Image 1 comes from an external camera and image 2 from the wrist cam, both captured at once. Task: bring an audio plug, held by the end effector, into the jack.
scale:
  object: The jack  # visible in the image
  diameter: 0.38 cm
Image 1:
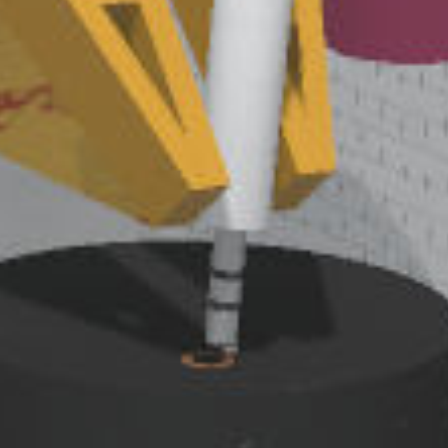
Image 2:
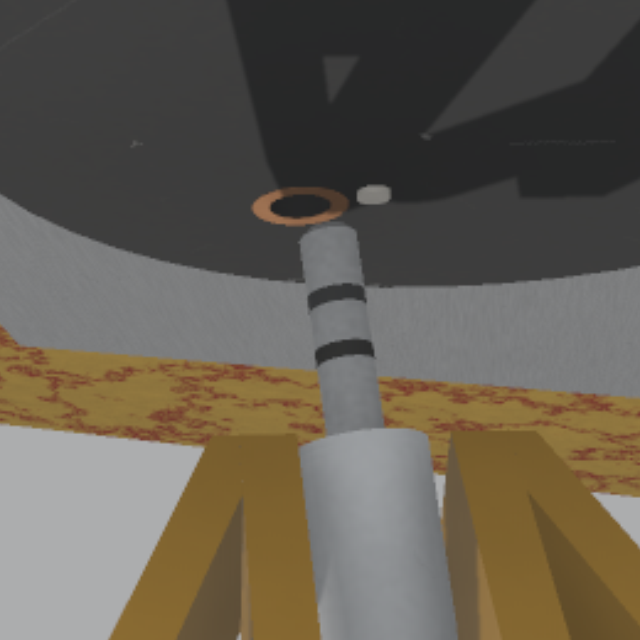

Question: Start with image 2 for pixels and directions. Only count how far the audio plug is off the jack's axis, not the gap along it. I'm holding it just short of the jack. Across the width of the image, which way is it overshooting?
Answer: To the right.
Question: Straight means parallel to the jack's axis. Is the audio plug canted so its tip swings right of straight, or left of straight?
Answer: Left
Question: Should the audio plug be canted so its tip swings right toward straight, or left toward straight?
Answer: Right
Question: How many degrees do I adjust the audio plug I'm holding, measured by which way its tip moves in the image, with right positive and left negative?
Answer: 5.9°
